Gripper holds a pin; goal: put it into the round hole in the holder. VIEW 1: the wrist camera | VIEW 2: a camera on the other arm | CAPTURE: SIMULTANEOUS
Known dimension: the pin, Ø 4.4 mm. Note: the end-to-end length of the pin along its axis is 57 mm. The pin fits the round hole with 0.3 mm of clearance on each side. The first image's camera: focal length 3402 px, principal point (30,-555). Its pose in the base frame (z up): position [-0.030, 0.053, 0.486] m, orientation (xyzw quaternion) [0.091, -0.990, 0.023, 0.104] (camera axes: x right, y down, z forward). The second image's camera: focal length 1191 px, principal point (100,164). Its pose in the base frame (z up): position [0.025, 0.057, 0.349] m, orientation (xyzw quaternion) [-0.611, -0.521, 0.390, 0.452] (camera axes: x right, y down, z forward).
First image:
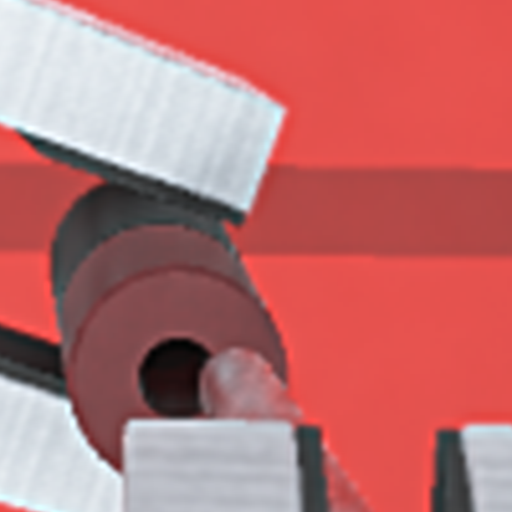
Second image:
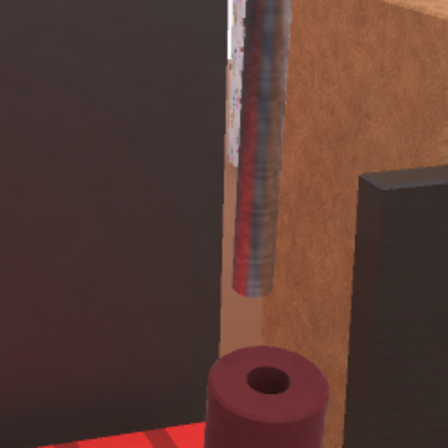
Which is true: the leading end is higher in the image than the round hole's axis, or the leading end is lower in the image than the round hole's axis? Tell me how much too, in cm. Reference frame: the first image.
0.2 cm higher
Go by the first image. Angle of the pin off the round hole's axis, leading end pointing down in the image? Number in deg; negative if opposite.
-0.1
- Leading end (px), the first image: (237,388)
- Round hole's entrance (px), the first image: (178,378)
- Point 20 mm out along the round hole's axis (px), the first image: (203,451)
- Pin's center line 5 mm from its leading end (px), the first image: (248,406)
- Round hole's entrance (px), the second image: (268,380)
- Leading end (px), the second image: (252,286)
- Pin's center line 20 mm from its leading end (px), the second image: (262,114)
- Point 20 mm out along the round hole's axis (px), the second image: (283,223)
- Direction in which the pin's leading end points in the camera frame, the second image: [0.00, 0.90, 0.43]
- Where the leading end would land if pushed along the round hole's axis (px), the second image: (245,369)
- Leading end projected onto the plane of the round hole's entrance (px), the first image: (221,352)
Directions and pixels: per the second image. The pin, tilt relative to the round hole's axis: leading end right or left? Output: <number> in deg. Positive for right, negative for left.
1.1
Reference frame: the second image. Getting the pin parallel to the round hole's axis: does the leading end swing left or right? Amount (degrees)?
1.1 deg left
